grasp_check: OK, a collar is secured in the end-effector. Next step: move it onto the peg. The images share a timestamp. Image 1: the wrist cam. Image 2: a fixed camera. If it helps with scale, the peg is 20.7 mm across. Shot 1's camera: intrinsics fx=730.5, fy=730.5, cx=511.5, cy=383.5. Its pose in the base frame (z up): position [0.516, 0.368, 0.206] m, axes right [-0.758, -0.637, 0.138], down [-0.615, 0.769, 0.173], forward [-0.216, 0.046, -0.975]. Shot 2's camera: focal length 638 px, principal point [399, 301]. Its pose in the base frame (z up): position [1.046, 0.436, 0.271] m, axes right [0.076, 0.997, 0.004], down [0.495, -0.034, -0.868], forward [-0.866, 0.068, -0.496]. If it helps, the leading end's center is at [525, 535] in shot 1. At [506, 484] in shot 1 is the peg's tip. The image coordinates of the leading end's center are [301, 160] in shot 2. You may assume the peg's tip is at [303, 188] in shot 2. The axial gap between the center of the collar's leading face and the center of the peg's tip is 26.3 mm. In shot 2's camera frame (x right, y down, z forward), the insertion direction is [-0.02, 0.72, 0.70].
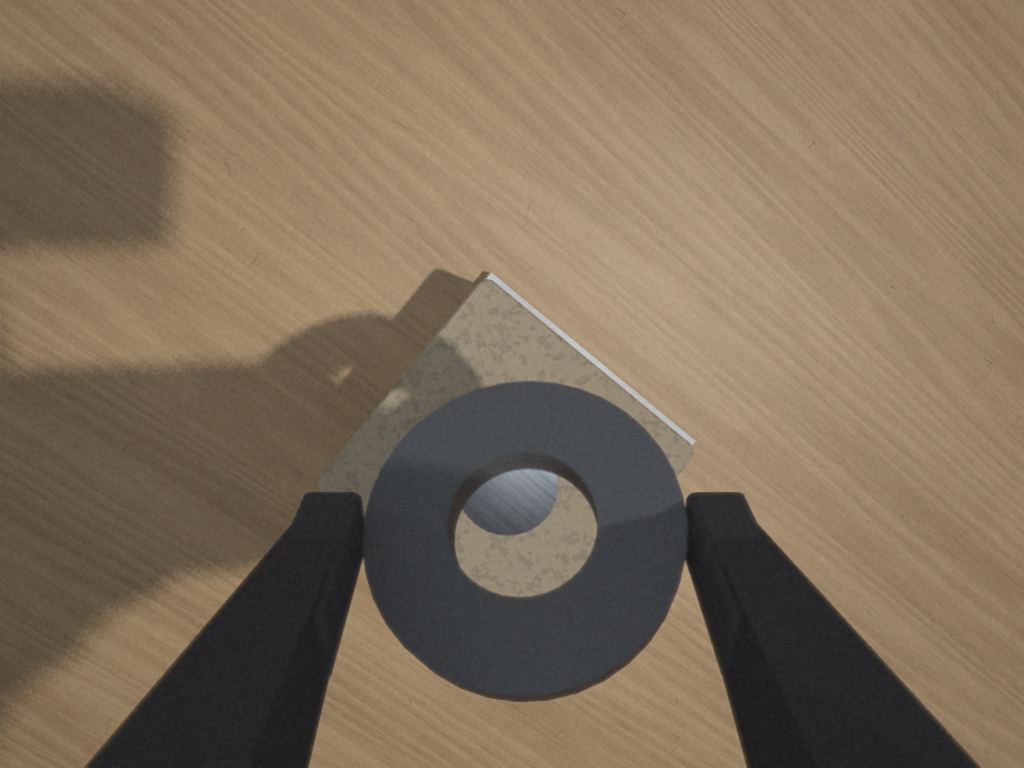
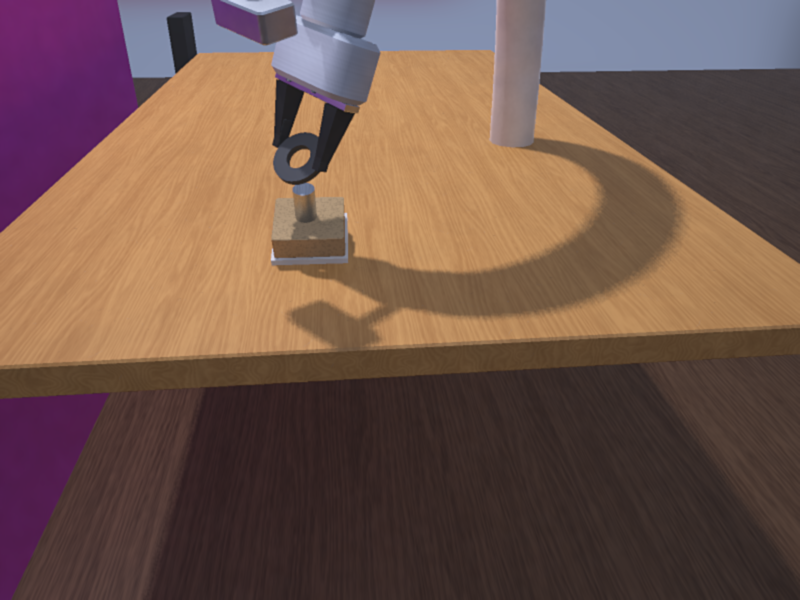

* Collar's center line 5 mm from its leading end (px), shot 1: [522, 525]
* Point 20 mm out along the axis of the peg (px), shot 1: [499, 501]
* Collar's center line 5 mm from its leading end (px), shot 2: [299, 157]
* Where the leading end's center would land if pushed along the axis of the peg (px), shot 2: [304, 184]
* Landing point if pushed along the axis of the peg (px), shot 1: [530, 506]
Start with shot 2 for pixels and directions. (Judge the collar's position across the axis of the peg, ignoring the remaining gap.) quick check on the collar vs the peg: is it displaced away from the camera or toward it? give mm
away from the camera, 6.4 mm
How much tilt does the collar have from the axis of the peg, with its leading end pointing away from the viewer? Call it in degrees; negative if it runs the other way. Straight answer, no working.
+22
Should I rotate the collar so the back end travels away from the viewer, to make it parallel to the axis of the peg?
Yes
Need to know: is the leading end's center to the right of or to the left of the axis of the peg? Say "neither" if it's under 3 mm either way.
neither
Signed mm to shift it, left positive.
0.9 mm
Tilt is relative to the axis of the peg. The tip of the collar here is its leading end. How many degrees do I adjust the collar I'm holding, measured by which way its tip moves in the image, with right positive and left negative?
-23°
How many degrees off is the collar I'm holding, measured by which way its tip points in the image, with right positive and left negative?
23°
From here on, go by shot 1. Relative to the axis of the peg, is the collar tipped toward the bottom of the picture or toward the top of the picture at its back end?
Up
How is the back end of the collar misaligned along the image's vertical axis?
Tilted up
